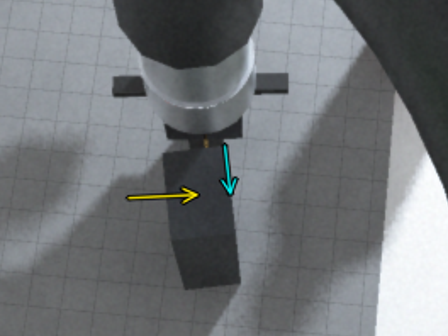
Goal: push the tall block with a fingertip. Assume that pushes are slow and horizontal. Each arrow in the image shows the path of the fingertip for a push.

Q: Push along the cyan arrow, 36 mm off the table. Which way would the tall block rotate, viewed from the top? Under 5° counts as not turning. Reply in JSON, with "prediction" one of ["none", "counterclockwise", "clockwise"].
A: {"prediction": "clockwise"}
